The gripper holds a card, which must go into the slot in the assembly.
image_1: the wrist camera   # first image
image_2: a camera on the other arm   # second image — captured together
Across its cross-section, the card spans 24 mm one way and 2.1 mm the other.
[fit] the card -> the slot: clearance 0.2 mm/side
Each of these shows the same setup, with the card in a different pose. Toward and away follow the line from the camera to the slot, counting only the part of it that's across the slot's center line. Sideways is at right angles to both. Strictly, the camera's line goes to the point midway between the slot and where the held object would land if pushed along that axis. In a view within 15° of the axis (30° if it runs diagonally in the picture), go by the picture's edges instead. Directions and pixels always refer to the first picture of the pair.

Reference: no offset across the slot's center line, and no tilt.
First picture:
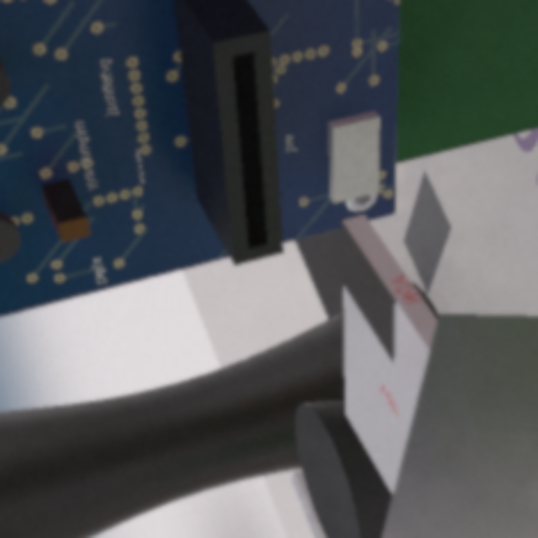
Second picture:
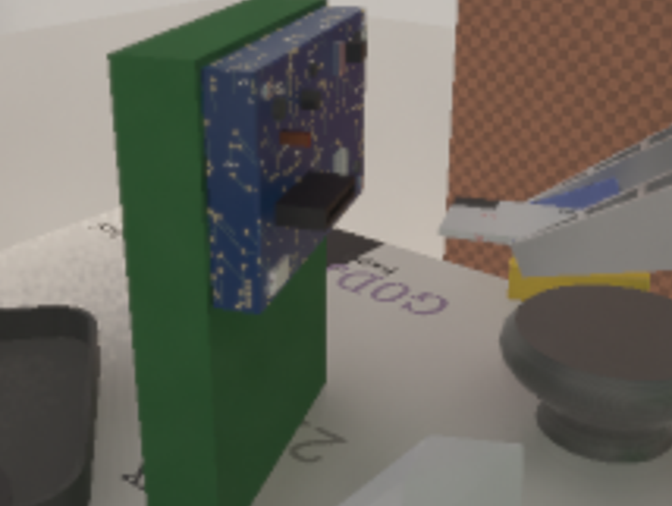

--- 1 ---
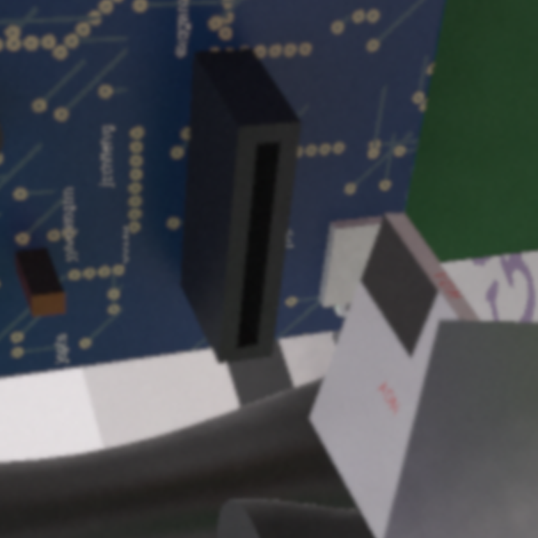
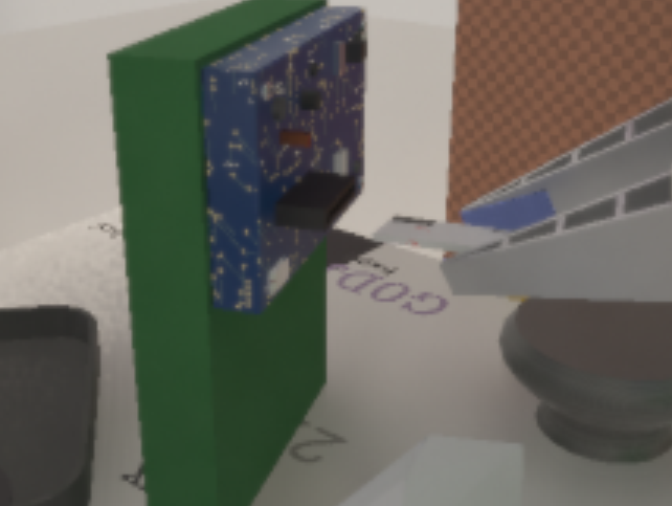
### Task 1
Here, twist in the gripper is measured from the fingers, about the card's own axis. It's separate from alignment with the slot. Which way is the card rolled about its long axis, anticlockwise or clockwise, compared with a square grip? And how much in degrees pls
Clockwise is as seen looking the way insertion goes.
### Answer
19 degrees clockwise
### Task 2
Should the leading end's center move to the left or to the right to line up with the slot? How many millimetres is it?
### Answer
4.7 mm left
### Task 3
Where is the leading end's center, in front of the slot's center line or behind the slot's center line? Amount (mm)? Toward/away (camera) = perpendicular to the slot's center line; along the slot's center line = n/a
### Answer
3.0 mm behind

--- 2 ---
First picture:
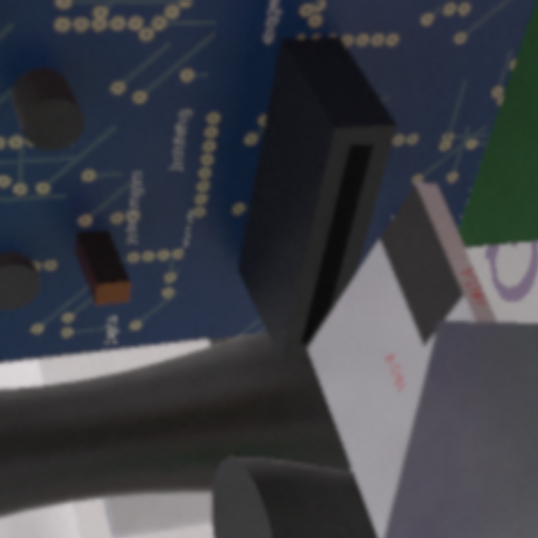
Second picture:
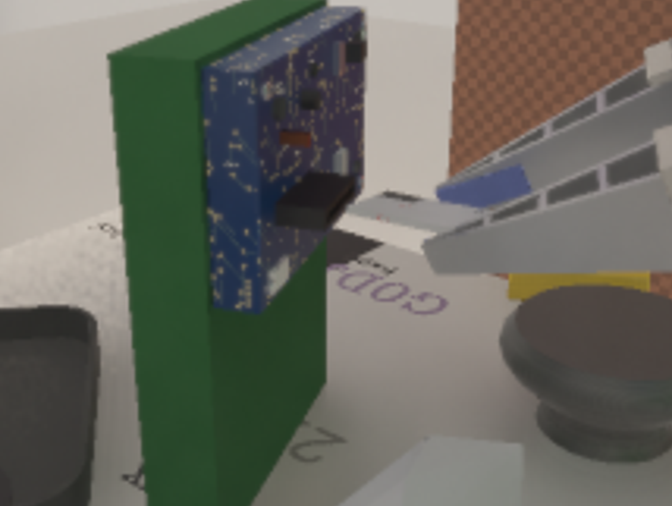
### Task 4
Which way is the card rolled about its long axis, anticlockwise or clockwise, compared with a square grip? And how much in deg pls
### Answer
20 degrees clockwise
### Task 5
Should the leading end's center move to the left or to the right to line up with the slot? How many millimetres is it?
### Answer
1.7 mm left
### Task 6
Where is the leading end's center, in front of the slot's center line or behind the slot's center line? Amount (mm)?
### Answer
2.4 mm in front

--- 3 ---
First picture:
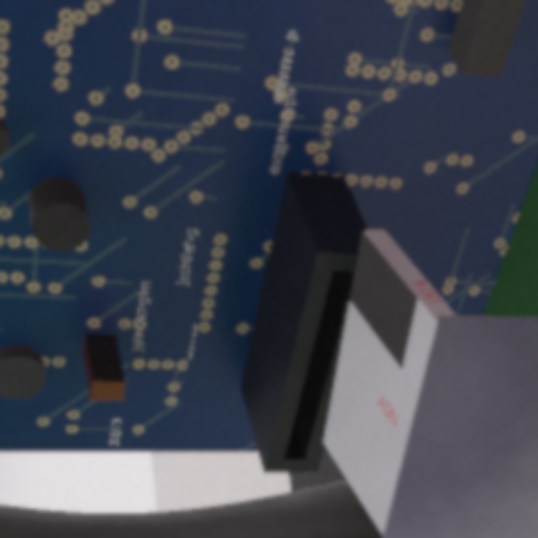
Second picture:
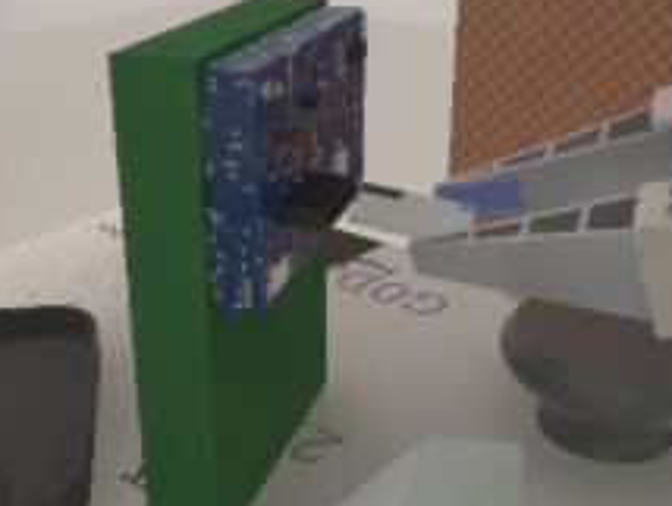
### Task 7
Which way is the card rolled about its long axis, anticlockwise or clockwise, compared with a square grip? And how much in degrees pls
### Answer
13 degrees clockwise
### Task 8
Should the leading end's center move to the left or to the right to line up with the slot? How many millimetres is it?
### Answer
4.0 mm left
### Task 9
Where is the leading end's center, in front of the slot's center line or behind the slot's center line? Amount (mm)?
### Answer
4.4 mm in front

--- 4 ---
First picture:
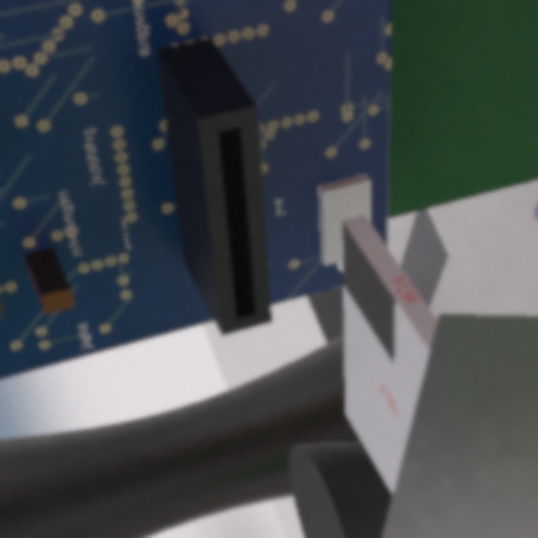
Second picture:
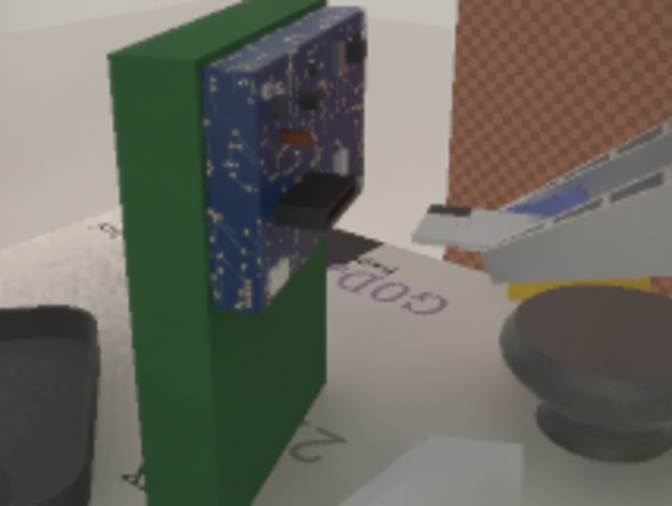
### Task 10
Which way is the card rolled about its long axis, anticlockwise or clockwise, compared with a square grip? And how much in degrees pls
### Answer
0 degrees
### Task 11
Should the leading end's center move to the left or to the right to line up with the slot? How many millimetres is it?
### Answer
5.2 mm left
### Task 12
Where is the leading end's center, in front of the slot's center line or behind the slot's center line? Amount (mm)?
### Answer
1.3 mm in front

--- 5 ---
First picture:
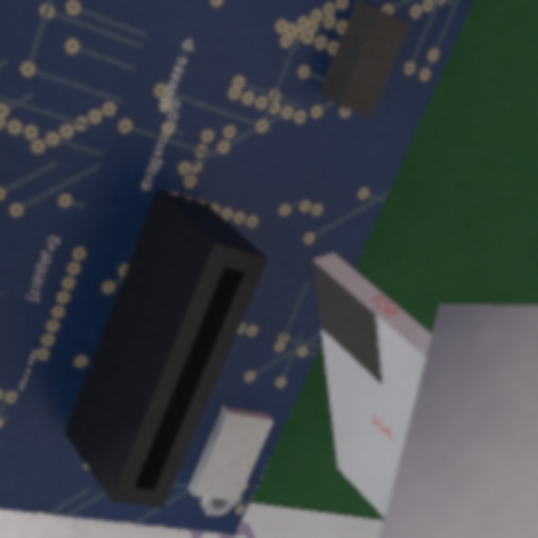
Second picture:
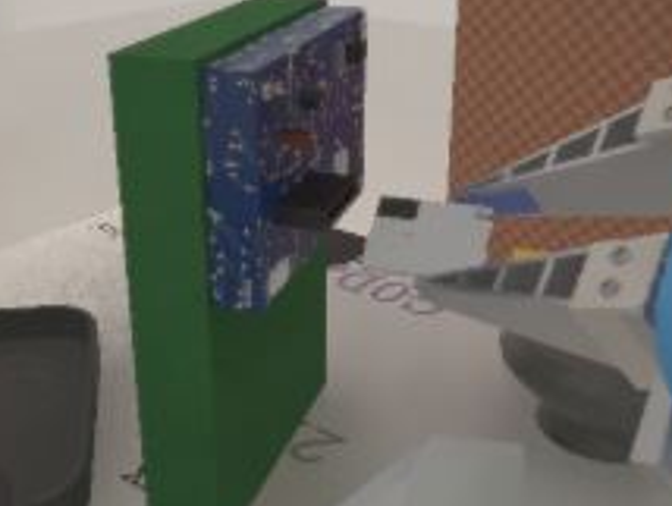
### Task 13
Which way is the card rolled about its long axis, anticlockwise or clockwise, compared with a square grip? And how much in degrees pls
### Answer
1 degree clockwise
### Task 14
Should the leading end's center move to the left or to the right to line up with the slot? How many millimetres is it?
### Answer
11.4 mm left
